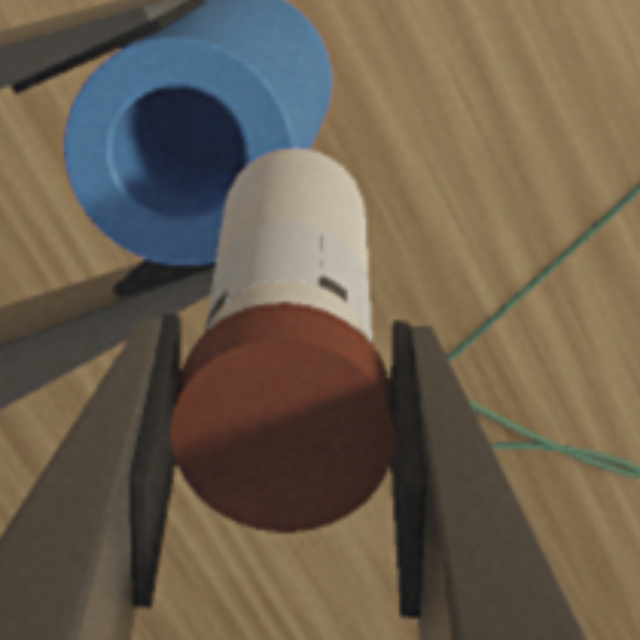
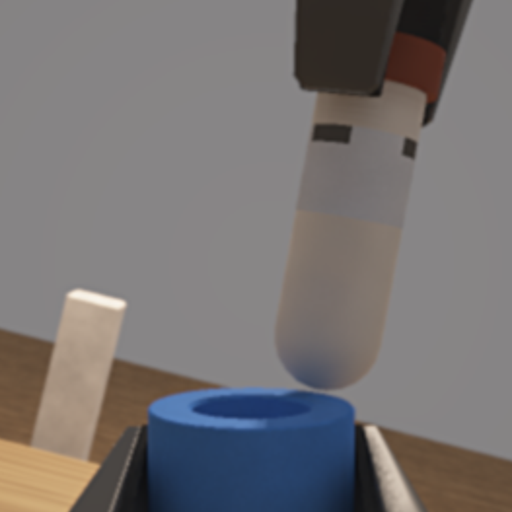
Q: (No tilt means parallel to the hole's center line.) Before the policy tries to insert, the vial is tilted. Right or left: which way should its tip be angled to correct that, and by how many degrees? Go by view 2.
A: Right, 10.2 degrees

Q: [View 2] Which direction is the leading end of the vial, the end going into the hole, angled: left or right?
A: left

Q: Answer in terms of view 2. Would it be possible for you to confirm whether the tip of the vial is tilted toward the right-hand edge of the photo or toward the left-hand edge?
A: It is tilted toward the left-hand edge.

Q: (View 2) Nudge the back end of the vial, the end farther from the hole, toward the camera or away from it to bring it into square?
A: Toward the camera

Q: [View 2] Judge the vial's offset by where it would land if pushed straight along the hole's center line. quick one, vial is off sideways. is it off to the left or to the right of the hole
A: to the right

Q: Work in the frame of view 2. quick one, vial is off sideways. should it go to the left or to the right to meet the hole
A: to the left

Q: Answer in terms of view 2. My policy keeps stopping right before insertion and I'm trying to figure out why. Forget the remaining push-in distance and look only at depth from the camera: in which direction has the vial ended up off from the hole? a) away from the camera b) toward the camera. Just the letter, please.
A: a

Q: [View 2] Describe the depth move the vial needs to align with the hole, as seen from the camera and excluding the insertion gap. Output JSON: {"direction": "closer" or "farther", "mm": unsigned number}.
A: {"direction": "closer", "mm": 14.7}
